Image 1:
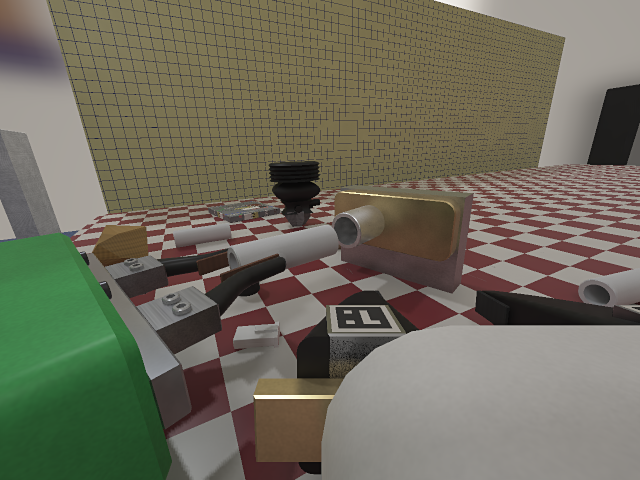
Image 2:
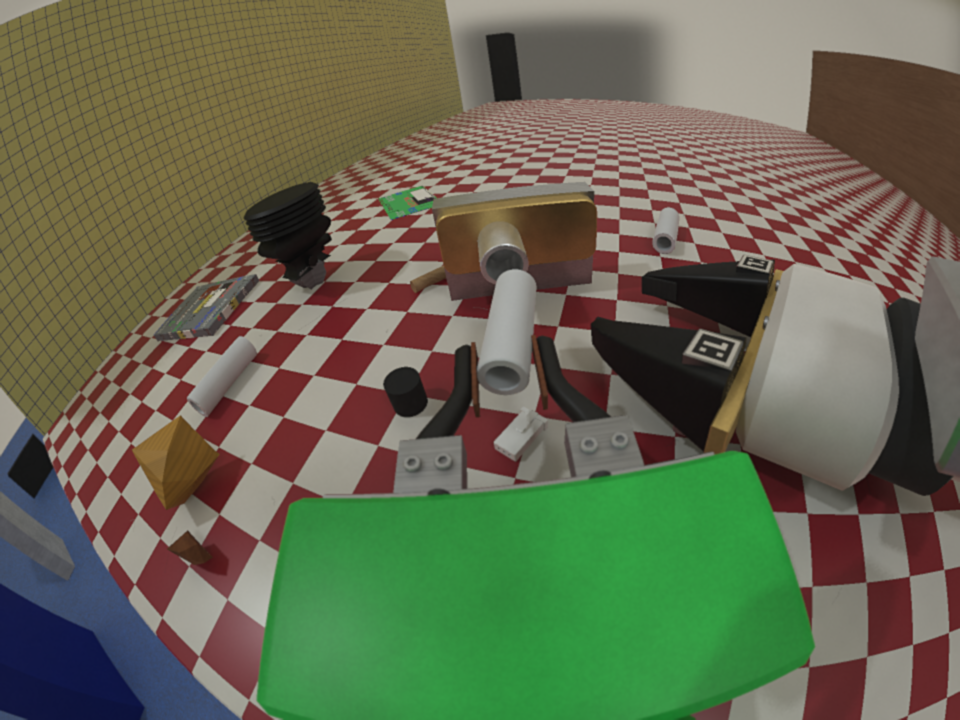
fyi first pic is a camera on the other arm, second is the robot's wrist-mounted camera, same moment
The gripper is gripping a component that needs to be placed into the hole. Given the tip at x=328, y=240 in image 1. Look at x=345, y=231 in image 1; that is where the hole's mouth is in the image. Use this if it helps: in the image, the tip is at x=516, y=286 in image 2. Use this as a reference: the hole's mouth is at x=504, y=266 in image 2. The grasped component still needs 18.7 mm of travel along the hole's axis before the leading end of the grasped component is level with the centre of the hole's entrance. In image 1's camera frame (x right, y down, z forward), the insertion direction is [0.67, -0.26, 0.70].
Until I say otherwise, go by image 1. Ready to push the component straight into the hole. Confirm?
Not yet. Swing the component's rear end 6° toward the bottom of the picture and 10° nearer to the camera, pivoting on its tip. Shift the component 0.1 cm toward the top of the picture and 0.3 cm further from the camera. Then guide it straight in.
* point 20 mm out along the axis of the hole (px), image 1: x=323, y=239
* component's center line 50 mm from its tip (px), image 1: x=238, y=263
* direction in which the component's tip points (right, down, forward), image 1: [0.80, -0.21, 0.56]
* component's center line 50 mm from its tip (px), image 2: x=503, y=374
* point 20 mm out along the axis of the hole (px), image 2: x=509, y=289
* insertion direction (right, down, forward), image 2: [-0.05, -0.69, 0.73]
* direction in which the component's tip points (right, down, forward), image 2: [0.15, -0.69, 0.71]
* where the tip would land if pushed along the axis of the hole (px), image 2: x=510, y=265
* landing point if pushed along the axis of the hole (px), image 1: x=349, y=231
